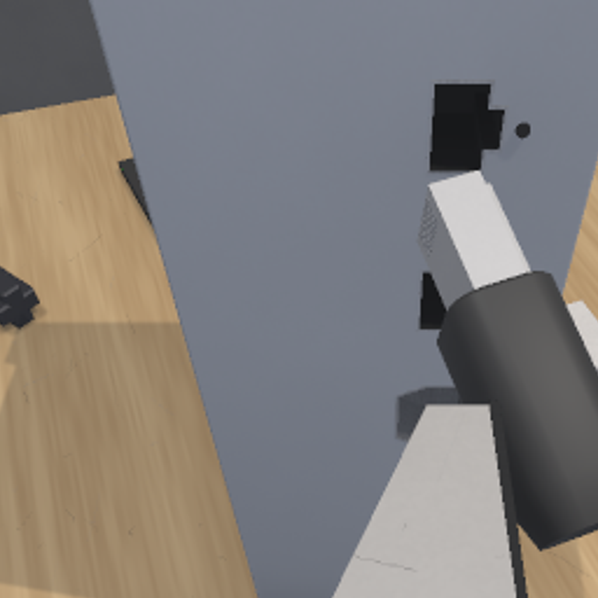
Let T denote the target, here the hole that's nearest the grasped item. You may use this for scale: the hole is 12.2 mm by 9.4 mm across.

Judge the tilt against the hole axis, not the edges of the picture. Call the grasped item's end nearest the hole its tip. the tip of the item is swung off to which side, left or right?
left

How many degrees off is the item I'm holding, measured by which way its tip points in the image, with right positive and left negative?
-17°

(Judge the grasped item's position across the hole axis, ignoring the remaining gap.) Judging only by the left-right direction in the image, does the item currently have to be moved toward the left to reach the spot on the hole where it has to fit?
No

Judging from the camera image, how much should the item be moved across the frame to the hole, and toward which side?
2.6 mm toward the right

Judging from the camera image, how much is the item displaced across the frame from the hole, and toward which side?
2.6 mm toward the left

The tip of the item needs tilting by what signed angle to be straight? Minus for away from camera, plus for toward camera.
-25°

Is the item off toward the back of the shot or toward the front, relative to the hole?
Toward the back

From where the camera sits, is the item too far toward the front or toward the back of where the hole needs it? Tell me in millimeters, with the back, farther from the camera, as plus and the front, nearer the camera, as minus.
+2.0 mm
